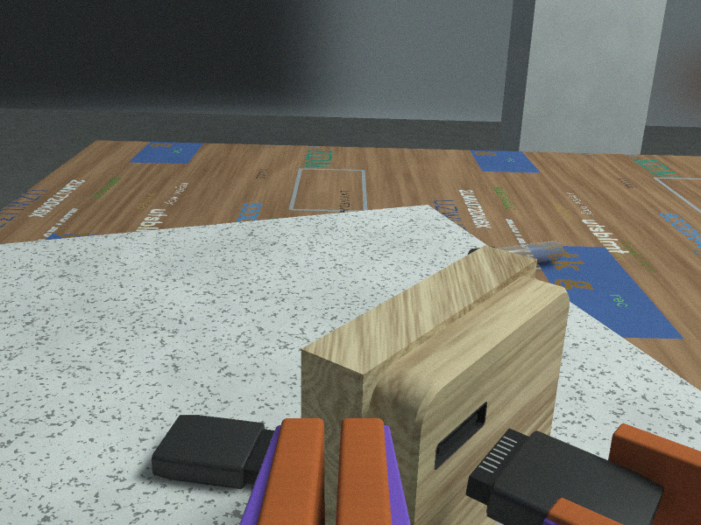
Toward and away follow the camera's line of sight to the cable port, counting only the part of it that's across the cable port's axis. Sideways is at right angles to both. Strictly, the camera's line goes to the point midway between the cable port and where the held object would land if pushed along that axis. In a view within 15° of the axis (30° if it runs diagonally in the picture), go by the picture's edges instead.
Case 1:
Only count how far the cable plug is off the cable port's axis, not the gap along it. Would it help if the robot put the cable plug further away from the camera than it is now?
Yes
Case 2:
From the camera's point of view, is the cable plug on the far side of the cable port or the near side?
The near side
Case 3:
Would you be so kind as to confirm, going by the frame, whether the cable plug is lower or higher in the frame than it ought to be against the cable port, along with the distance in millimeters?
Lower, 3.2 mm
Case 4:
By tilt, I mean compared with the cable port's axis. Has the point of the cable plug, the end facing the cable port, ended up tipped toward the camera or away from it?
Toward the camera
